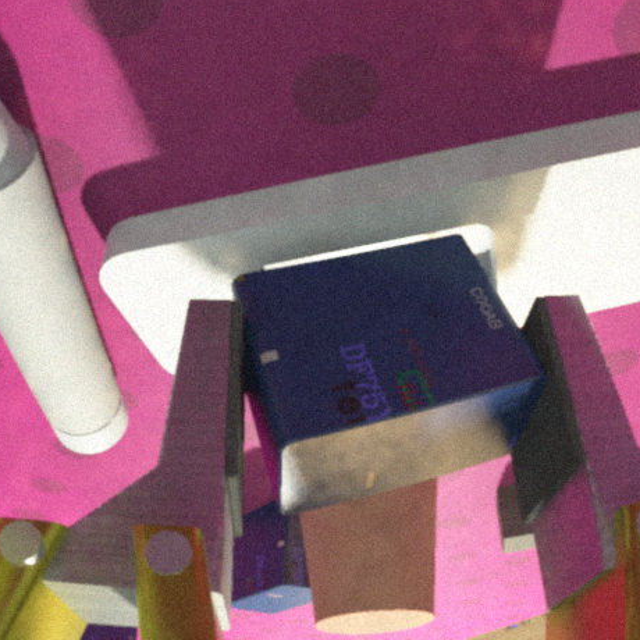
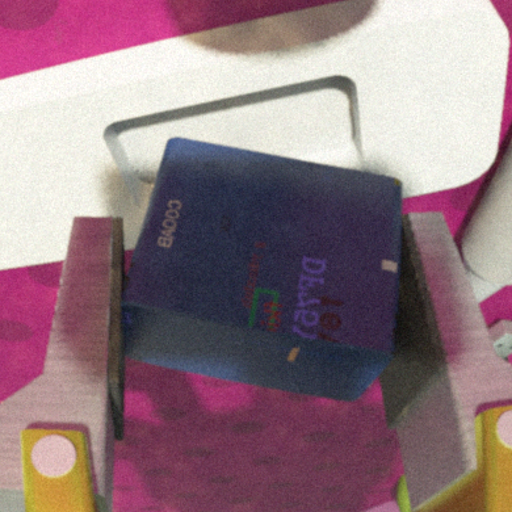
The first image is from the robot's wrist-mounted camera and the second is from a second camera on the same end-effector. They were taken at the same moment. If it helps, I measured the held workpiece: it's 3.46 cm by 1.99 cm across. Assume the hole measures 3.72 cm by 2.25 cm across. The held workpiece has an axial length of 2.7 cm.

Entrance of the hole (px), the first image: [380, 291]
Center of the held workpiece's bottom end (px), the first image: [348, 299]
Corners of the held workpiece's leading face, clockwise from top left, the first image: [229, 274], [465, 229], [443, 319], [235, 363]
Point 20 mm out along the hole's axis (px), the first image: [393, 403]
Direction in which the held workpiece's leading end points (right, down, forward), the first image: [-0.23, -0.65, 0.73]
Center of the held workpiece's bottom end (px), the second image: [277, 195]
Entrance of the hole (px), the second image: [239, 151]
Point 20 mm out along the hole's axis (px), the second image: [252, 263]
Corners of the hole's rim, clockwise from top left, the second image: [96, 125], [355, 70], [364, 173], [142, 216]
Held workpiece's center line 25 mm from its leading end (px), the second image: [250, 347]
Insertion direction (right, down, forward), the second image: [0.01, -0.73, 0.68]
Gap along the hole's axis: 5 mm
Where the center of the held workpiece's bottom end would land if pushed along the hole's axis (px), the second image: [273, 170]
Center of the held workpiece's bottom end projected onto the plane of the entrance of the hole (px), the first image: [345, 273]
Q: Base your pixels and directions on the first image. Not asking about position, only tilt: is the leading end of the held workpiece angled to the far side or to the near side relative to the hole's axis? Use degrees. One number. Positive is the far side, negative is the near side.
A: 2
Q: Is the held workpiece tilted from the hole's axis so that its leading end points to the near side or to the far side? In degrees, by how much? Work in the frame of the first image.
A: Far side, 2°
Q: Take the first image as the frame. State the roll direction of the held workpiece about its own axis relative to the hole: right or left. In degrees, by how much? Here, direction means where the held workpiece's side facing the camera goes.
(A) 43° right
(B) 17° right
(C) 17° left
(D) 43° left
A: B
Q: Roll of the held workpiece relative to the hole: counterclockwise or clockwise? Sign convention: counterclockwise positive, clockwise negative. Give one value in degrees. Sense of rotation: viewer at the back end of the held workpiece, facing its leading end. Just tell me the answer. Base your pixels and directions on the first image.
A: -17
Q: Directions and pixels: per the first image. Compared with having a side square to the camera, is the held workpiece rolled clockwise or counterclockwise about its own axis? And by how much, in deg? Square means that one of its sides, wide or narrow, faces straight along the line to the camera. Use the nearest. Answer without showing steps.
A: Clockwise, 19°
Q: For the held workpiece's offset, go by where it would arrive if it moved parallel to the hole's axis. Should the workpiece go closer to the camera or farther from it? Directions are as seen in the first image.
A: Farther
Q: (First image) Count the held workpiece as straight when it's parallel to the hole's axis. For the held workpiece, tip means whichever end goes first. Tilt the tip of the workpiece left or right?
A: Right
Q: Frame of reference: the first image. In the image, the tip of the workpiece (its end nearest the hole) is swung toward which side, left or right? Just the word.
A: left
